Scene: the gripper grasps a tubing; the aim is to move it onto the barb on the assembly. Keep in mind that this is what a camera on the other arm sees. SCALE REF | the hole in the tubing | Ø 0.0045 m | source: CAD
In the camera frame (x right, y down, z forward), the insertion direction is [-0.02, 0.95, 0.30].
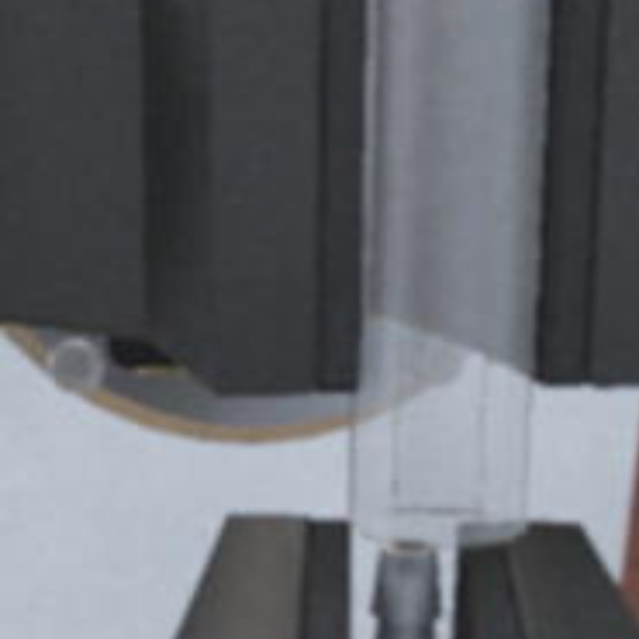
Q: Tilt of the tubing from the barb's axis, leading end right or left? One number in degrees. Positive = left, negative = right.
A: -1

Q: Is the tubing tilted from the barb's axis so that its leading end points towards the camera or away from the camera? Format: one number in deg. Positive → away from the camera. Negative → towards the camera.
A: -2

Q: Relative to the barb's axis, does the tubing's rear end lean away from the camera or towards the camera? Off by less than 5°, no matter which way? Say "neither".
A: neither

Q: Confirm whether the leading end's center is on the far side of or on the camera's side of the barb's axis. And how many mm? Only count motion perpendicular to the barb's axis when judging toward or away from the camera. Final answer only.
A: Camera's side, 3 mm

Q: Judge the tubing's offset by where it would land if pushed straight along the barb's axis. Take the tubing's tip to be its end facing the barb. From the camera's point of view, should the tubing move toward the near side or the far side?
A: Toward the far side.
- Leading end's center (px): x=436, y=527
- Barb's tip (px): x=409, y=545
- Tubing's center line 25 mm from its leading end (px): x=451, y=34
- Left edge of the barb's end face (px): x=379, y=543
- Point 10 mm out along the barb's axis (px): x=416, y=367
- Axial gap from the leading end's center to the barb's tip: 2 mm
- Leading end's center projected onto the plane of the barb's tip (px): x=434, y=564
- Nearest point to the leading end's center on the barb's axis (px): x=410, y=508
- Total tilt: 2°
